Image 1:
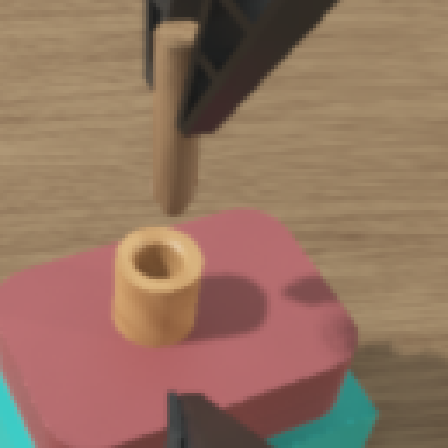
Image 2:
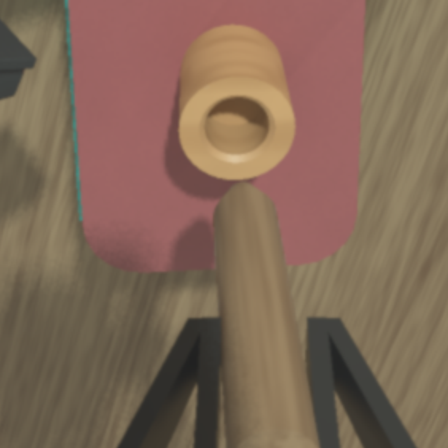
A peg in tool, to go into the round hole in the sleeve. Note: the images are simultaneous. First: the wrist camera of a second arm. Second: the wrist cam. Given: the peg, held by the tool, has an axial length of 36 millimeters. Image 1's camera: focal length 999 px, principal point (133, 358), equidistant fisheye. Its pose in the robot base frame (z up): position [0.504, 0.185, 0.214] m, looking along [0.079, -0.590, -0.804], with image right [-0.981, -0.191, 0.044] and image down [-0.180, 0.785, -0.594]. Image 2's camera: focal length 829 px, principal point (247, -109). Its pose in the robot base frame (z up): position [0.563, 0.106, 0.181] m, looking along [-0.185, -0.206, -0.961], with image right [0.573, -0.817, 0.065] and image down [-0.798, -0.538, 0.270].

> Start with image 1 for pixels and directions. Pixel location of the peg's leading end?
(173, 210)
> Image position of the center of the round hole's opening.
(159, 258)
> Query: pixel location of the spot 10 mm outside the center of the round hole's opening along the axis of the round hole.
(163, 219)
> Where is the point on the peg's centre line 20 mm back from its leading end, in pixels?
(177, 119)
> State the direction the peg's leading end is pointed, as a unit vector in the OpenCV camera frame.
[0.00, 0.59, 0.81]
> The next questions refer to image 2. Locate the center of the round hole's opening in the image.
(237, 129)
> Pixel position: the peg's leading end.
(242, 194)
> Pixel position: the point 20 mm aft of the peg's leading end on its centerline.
(256, 315)
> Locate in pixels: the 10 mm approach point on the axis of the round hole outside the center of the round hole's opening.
(241, 174)
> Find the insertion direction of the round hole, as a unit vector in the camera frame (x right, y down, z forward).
[-0.06, -0.27, 0.96]
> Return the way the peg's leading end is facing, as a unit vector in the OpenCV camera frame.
[-0.08, -0.23, 0.97]
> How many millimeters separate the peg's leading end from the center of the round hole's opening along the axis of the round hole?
11 mm
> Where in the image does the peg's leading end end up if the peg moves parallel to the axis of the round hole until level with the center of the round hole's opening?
(237, 140)
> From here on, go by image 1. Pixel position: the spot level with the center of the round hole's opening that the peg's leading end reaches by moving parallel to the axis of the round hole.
(168, 255)
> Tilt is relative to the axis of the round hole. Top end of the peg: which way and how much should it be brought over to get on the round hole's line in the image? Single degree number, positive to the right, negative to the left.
2°
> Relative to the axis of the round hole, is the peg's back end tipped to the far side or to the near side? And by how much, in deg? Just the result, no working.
1° to the near side
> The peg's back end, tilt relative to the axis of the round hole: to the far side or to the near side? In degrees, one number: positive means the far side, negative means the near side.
-1
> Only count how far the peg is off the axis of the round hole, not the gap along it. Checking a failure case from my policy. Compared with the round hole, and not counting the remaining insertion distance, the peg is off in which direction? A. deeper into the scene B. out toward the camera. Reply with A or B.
A
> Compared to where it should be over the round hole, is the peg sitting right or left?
right
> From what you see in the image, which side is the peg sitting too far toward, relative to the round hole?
The right
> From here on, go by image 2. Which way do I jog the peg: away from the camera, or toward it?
toward
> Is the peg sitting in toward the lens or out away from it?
out
